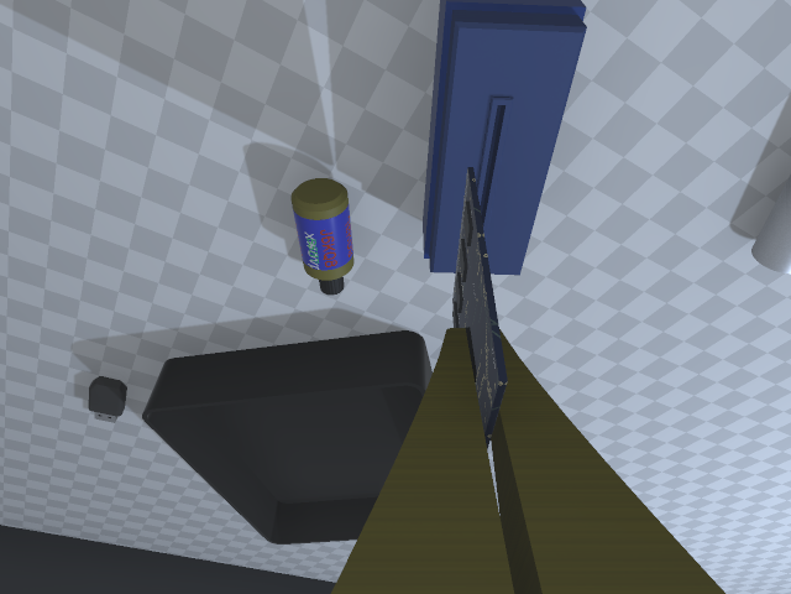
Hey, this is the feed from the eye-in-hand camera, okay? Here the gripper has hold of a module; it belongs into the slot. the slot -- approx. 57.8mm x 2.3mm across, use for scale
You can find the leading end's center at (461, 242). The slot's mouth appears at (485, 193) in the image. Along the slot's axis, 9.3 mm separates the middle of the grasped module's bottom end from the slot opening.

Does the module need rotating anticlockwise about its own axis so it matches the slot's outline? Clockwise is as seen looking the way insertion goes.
no

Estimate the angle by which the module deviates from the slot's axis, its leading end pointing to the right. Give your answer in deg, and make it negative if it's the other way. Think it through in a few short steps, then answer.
Leading end at (461, 242)
50 mm back along its center line: (476, 378)
If it were straight, that would be at (477, 370)
The difference has a component of 1.7 px to the left
At about 4.02 px/mm, that's 1.7 / 4.02 = 0.4 mm
Its back end leans asin(0.4 / 50) = 0° that way
Answer: 0

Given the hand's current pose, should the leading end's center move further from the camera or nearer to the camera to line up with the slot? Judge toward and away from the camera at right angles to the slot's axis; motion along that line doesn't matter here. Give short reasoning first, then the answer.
Leading end at (461, 242), slot at (485, 193)
Gap along the axis ≈ 9.3 mm
Pushed straight in, it lands at (459, 224)
Its miss has a component of 25.5 px further from the camera
Scale that way ≈ 2.51 px/mm
Offset = 25.5 / 2.51 = 10.2 mm
Answer: nearer

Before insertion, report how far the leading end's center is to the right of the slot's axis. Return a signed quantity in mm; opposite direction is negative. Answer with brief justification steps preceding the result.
Leading end at (461, 242), slot at (485, 193)
Gap along the axis ≈ 9.3 mm
Pushed straight in, it lands at (459, 224)
Its miss has a component of 31.1 px to the left
Scale that way ≈ 3.13 px/mm
Offset = 31.1 / 3.13 = 9.9 mm
Answer: -9.9

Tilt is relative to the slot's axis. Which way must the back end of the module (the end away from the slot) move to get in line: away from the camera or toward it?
Toward it

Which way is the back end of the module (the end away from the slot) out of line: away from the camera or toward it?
Away from the camera

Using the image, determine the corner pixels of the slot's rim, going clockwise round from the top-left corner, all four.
(497, 105), (505, 106), (476, 262), (470, 261)

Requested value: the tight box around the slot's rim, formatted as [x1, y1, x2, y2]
[470, 105, 505, 262]

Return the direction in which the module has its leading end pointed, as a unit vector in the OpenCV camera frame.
[0.00, -0.74, 0.67]

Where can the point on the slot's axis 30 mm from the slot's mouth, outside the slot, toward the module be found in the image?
(498, 256)

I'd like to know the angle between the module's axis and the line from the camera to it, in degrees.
44

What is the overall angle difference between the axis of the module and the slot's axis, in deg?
4
